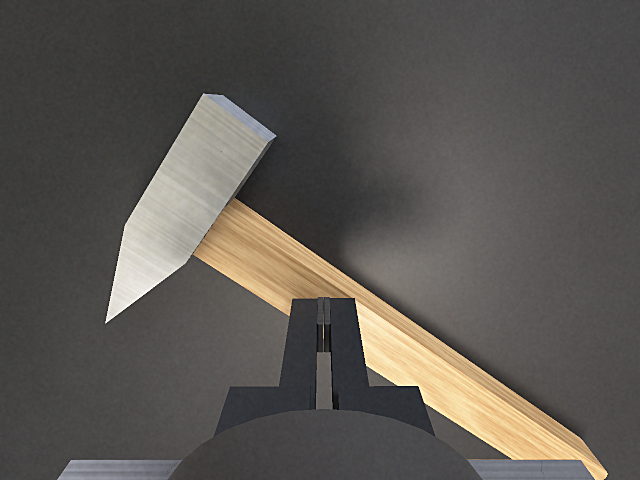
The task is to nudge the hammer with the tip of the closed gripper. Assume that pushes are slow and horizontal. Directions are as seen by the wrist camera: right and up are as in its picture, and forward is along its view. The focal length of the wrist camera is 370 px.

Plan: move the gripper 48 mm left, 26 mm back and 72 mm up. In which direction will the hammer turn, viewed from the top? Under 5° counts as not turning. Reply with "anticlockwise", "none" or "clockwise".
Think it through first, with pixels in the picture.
The push goes from (323, 310) to (171, 94).
In the picture, it goes mostly up.
The center of mass is at (225, 227). Projected to the push's height, it's at (220, 233).
The push's line passes right of the center of mass.
Pushing up, right of the center of mass, turns it counterclockwise.
Answer: anticlockwise
